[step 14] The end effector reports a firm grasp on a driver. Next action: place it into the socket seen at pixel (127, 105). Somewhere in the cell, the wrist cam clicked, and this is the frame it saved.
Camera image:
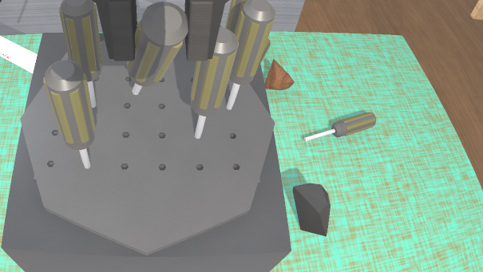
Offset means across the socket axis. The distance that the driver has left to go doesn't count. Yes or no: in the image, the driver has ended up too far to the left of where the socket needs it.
No
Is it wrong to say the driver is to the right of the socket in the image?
No
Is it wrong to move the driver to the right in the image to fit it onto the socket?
Yes
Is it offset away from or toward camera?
Toward
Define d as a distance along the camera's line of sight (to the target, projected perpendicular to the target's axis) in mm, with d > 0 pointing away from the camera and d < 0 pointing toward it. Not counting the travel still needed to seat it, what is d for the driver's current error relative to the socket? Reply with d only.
-13
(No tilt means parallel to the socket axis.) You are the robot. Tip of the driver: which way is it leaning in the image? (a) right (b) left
b
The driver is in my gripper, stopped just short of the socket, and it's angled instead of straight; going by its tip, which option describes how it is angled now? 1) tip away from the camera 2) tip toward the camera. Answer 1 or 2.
1
